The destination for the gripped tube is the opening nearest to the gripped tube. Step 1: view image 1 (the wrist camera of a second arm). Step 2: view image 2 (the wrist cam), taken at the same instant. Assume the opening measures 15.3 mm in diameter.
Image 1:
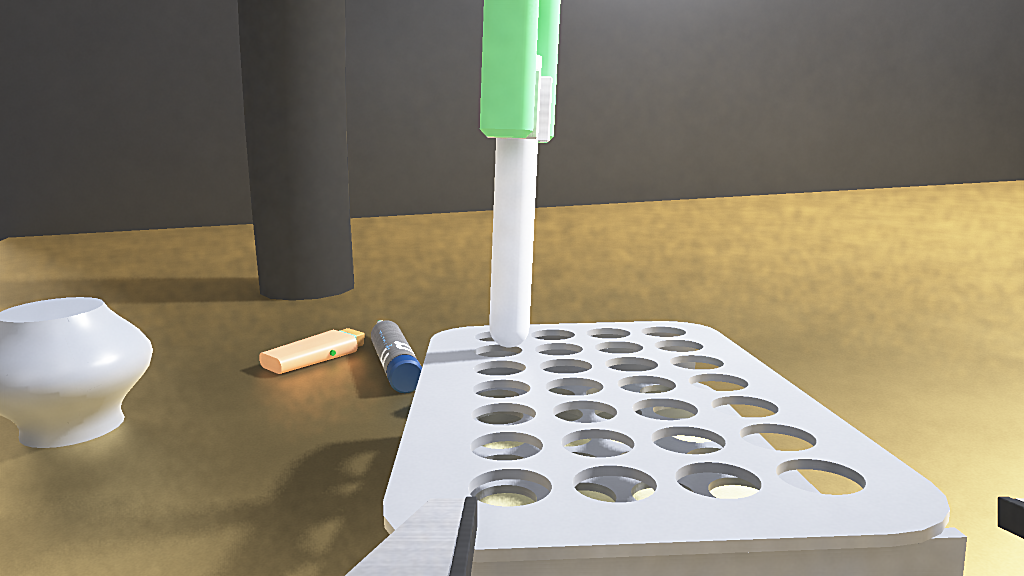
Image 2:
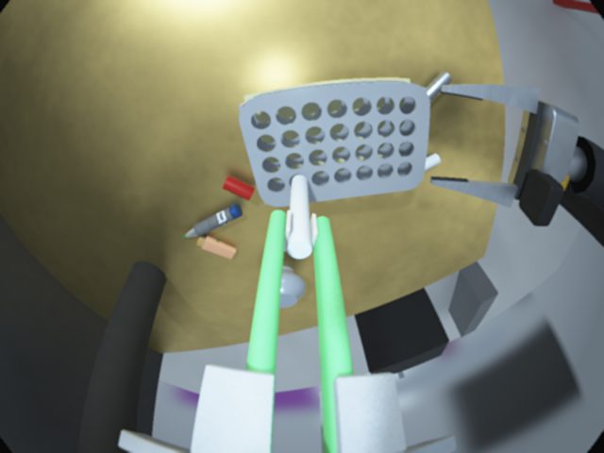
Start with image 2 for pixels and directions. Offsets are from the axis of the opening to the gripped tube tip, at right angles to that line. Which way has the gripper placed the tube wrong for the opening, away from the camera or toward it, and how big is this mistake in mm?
Toward the camera, 3 mm.
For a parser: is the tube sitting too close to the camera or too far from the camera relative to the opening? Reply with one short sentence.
It is too close to the camera.
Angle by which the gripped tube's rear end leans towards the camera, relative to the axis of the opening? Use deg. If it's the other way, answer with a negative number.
3
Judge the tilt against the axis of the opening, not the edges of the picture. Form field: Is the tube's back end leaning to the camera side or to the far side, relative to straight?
The back end leans 3° to the camera side.
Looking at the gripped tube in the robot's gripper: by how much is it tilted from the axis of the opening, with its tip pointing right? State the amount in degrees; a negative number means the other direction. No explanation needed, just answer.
1
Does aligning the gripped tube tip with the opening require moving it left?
Yes
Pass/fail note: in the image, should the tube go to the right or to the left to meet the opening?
To the left
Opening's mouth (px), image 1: (498, 350)
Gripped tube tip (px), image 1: (508, 346)
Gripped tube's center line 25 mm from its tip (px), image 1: (511, 267)
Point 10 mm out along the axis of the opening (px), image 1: (497, 319)
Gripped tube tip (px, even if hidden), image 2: (299, 179)
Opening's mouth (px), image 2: (298, 182)
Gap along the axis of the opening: 2 mm
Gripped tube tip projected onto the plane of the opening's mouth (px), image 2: (299, 178)
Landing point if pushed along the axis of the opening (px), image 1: (508, 351)
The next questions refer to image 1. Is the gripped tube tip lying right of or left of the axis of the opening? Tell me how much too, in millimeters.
3 mm right
